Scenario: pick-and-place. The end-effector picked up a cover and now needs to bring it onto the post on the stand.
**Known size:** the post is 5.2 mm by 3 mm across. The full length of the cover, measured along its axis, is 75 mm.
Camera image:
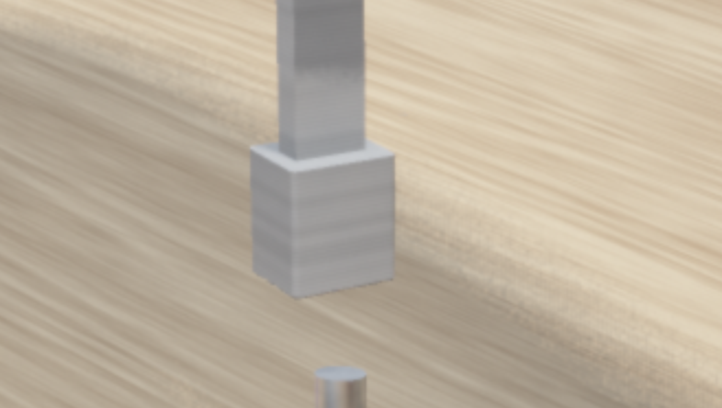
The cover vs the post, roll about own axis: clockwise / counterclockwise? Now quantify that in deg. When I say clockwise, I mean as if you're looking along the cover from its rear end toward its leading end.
Counterclockwise, 34 degrees
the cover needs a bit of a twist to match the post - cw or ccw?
cw
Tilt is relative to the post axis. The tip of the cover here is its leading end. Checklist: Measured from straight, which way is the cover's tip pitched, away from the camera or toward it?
The tip is pitched 7° toward the camera.
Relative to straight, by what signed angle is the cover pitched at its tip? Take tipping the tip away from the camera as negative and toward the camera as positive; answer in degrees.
+7°
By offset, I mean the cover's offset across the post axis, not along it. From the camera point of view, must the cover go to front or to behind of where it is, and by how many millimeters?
To front, 0.9 mm
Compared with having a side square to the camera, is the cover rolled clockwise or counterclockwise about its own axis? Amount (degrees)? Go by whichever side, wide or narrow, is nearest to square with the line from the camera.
Counterclockwise, 29 degrees
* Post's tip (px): (340, 373)
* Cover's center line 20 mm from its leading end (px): (321, 78)
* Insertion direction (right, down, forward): [-0.05, 0.88, 0.47]
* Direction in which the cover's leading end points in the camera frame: [-0.03, 0.93, 0.37]
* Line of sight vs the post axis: 60 degrees
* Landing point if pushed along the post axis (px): (324, 369)
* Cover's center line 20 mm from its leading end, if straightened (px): (321, 87)
